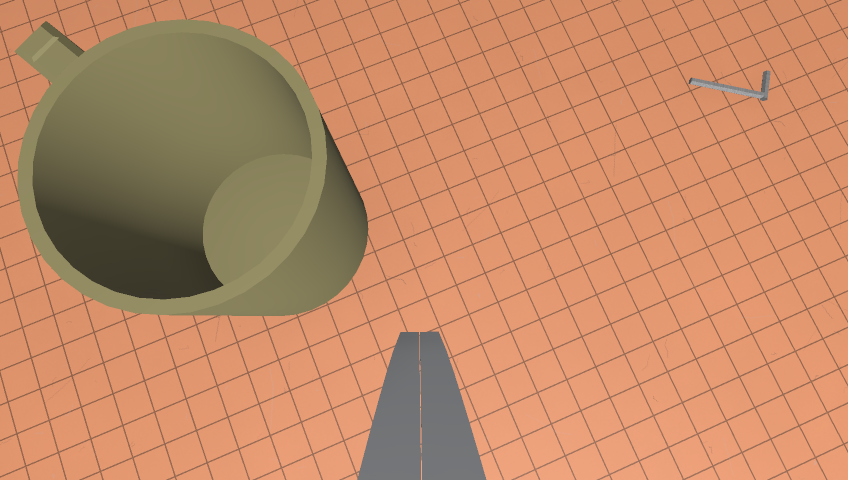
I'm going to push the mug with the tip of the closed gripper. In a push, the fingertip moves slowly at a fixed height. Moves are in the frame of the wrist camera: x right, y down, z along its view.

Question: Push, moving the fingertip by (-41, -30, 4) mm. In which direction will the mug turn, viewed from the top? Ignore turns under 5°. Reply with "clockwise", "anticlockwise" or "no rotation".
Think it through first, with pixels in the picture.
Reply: The push goes from (419, 339) to (292, 244).
In the picture, it goes mostly left.
The center of mass is at (236, 198). Projected to the push's height, it's at (228, 192).
The push's line passes through the center of mass.
Pushing left, through the center of mass, slides it with almost no turn.
Answer: no rotation

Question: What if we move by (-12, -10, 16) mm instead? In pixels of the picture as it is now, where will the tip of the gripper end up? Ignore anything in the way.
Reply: (384, 302)

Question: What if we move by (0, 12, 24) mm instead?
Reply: (420, 359)

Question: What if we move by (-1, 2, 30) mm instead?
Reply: (417, 327)

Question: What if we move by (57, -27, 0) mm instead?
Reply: (600, 256)
